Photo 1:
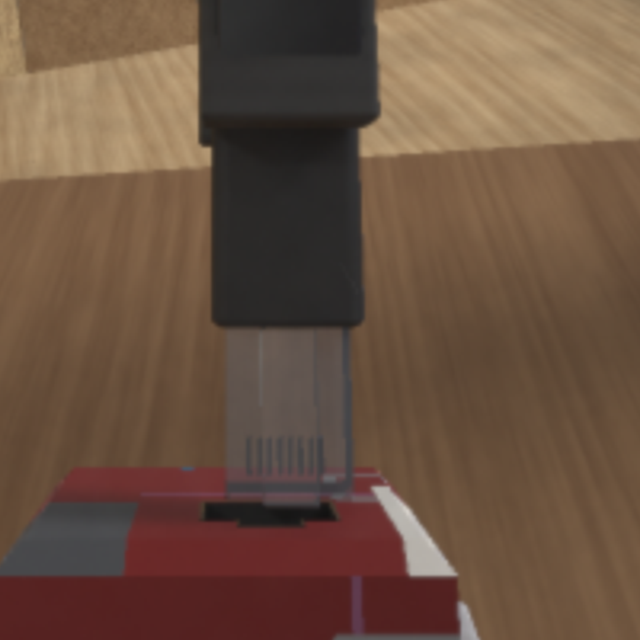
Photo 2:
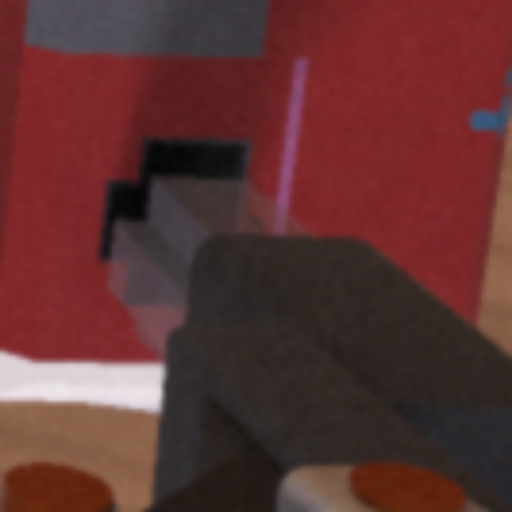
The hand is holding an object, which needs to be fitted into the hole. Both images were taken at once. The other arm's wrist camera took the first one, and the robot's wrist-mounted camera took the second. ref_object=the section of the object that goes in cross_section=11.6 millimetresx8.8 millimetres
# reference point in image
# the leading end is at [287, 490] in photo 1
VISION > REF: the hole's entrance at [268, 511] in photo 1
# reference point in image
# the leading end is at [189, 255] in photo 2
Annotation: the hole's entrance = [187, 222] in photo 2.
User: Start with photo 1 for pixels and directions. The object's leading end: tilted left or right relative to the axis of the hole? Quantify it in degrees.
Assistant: 0°
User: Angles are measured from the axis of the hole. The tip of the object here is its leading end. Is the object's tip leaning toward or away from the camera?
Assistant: It's leaning away from the camera.
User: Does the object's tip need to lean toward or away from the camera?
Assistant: It needs to lean toward the camera.
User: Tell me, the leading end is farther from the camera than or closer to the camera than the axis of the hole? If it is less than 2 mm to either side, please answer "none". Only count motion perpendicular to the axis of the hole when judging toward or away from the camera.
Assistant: none
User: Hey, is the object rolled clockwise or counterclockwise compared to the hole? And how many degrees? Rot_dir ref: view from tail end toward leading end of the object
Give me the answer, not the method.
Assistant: 0°
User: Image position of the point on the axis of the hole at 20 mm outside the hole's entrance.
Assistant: [266, 284]
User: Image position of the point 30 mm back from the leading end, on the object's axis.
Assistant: [283, 161]
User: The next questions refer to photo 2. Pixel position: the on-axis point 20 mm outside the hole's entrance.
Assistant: [319, 332]
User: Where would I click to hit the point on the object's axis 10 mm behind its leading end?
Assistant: [243, 308]
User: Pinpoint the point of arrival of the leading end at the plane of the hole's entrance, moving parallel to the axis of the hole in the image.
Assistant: [179, 246]
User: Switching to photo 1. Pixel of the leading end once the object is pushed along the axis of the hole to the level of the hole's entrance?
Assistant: [288, 511]
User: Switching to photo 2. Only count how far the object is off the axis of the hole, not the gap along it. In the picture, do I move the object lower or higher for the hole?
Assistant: Move it higher in the picture.
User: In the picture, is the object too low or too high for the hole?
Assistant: It's too low in the picture.
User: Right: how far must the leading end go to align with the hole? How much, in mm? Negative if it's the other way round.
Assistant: +0.4
